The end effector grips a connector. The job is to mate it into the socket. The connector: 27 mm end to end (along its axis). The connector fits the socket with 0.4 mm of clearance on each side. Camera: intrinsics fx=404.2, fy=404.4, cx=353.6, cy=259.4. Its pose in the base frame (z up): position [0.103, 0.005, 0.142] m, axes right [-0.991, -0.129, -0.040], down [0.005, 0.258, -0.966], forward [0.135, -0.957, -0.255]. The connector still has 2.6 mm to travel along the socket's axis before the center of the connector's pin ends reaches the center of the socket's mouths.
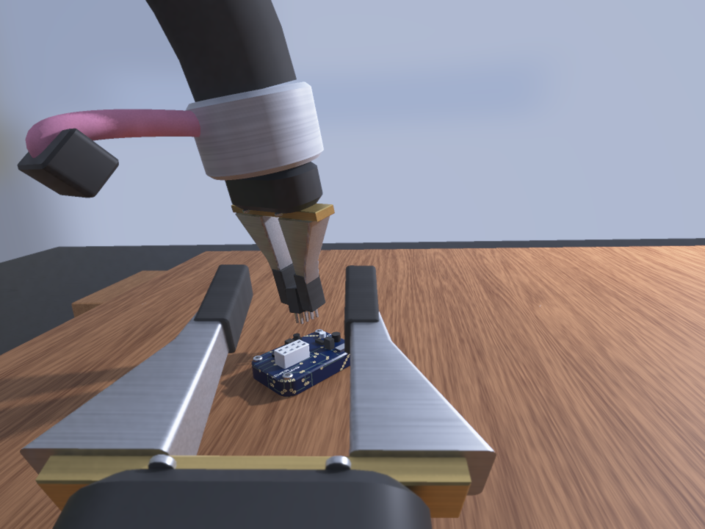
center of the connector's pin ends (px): [307, 319]
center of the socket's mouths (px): [291, 346]
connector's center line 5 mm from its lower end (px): [306, 313]
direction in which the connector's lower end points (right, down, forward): [0.16, 0.98, 0.14]
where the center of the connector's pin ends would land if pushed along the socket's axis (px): [307, 323]
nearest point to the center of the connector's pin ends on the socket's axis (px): [291, 343]
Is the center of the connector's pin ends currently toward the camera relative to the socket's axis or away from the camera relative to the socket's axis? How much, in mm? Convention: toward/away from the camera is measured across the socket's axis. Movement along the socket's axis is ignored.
away, 36.1 mm
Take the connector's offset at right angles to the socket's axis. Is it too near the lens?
No
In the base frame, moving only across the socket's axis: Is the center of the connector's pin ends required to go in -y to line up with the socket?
no
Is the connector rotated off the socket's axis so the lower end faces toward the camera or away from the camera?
toward
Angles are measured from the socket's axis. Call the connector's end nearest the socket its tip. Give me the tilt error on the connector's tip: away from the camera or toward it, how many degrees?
Toward the camera, 7.4°
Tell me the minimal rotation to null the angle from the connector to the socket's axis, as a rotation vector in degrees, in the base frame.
[-5, -8, 0]
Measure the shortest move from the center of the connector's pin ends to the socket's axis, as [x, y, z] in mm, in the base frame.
[1.6, 38.1, 0.0]
